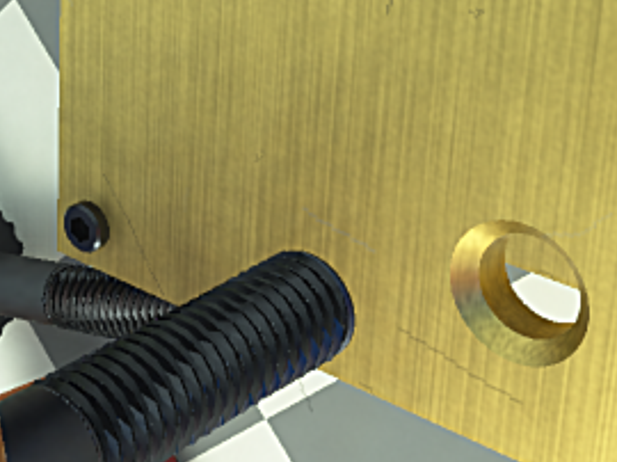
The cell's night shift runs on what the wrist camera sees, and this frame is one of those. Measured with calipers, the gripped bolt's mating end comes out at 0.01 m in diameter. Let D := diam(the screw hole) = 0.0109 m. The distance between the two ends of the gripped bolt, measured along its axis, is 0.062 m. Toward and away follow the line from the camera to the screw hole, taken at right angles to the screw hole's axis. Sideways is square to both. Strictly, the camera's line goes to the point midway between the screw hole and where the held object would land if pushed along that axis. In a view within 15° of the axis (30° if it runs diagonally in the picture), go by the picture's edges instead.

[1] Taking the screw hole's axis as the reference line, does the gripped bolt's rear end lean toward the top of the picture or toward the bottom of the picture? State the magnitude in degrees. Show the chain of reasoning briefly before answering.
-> Tip at x=309, y=302
30 mm back along its center line: x=65, y=441
If it were straight, that would be at x=64, y=439
The difference has a component of 2.2 px toward the bottom of the picture
At about 13.84 px/mm, that's 2.2 / 13.84 = 0.2 mm
Its rear end leans asin(0.2 / 30) = 0° that way
So: 0 degrees
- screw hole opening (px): x=517, y=293
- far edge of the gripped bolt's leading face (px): x=275, y=324
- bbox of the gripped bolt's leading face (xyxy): [264, 249, 357, 356]
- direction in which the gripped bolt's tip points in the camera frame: [0.73, -0.25, 0.64]
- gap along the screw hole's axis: 30.5 mm
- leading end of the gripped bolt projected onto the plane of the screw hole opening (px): x=502, y=195
